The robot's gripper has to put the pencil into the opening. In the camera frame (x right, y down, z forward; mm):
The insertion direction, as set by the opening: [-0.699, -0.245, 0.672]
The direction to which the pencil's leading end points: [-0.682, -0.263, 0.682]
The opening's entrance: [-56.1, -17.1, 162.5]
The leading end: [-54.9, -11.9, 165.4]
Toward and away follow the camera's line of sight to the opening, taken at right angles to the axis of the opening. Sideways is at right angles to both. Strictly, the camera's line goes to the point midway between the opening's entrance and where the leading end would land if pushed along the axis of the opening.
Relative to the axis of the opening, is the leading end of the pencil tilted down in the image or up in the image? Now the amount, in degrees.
Up, 1°
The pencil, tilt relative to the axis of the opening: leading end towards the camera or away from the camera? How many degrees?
Away, 1°
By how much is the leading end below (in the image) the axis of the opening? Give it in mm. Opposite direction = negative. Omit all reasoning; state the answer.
+4.2
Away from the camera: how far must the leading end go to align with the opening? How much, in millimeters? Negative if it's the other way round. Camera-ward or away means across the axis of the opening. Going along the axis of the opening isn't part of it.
-4.3
